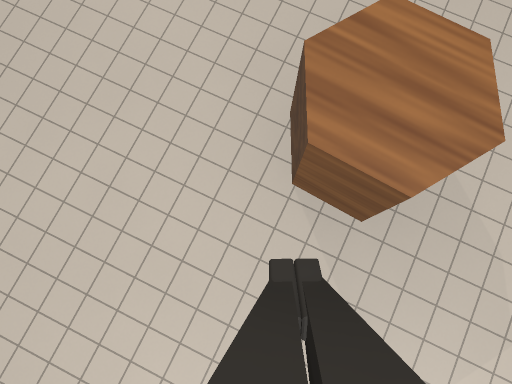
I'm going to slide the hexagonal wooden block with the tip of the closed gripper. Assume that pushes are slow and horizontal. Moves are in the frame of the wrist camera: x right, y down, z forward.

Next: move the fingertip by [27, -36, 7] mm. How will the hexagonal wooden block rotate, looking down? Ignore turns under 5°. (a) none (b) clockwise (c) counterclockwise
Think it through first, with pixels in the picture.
The push goes from [293, 268] to [380, 146].
In the picture, it goes mostly up.
The center of mass is at [374, 123]. Projected to the push's height, it's at [364, 136].
The push's line passes right of the center of mass.
Pushing up, right of the center of mass, turns it counterclockwise.
Answer: c
